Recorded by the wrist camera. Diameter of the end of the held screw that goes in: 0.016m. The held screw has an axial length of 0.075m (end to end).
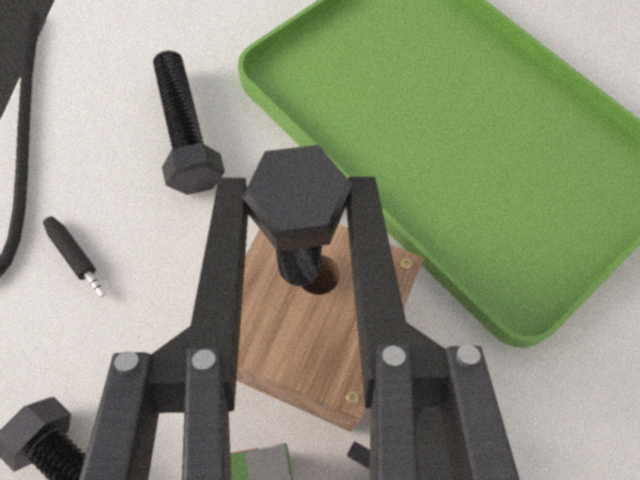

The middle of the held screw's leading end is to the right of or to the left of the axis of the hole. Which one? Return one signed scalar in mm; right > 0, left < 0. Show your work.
Lower end at (299, 266), hole at (318, 274)
Gap along the axis ≈ 7.4 mm
Pushed straight in, it lands at (299, 273)
Its miss has a component of 19.1 px left
Scale that way ≈ 2.58 px/mm
Offset = 19.1 / 2.58 = 7.4 mm
Answer: -7.4

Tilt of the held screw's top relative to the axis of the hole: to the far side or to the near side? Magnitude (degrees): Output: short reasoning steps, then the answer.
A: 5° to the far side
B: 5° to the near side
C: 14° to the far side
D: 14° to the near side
If it were straight, the held screw would be seen about 21° from end-on
It's seen about 16° from end-on
Its top leans 21 - 16 = 5° to the near side, so its lower end points to the far side
Answer: B

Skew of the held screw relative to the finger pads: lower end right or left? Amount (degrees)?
0°

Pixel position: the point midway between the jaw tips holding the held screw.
(297, 193)

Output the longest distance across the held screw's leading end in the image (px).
39

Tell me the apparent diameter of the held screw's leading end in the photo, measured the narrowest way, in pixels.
37

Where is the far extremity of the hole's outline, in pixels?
(318, 254)

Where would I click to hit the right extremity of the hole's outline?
(339, 275)

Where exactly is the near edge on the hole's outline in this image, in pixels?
(318, 294)

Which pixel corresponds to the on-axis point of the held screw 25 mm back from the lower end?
(298, 246)

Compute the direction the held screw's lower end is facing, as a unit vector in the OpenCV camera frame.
[-0.03, 0.31, 0.95]

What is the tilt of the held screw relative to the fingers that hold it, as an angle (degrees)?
64

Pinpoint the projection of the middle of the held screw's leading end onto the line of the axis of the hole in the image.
(319, 267)
